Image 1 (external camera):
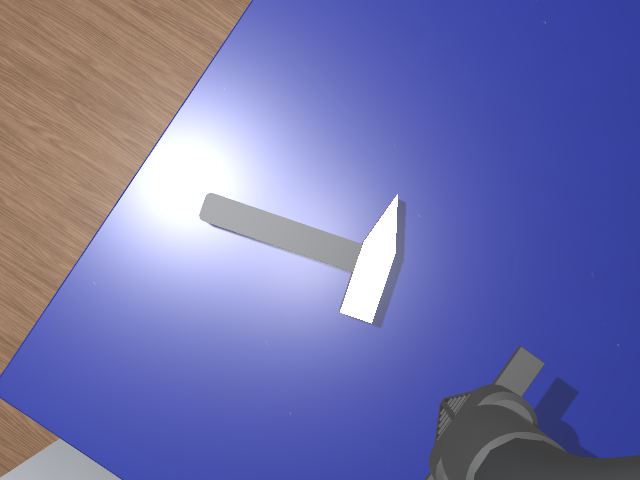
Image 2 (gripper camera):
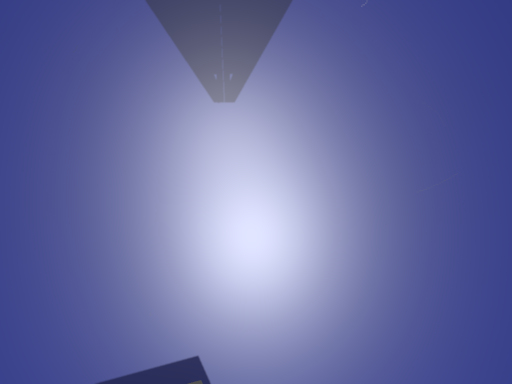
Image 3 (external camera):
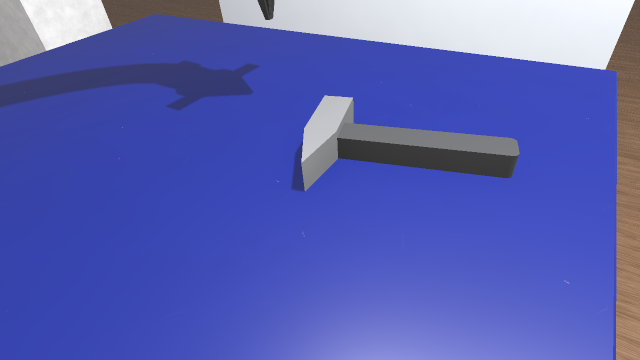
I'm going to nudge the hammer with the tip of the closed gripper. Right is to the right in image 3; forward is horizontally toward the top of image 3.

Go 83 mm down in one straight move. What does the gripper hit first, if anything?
Nothing
